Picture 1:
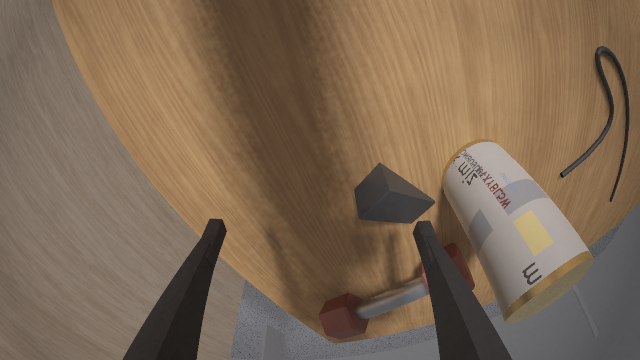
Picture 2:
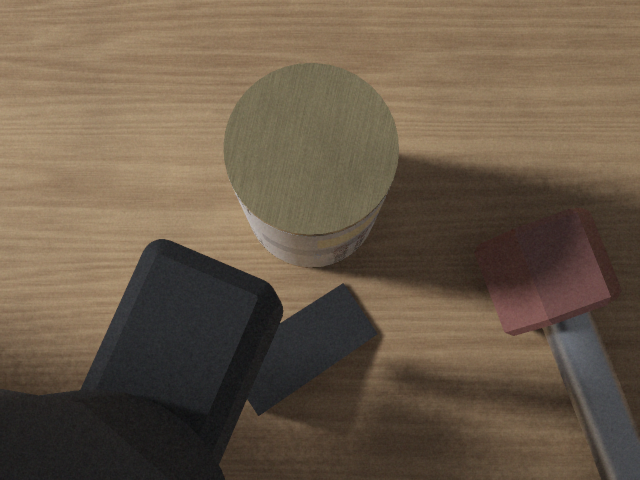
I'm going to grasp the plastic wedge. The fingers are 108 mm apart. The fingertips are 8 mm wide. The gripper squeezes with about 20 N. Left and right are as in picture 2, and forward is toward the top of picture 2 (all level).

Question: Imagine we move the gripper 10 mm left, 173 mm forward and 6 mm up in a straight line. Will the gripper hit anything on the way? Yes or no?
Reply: Yes
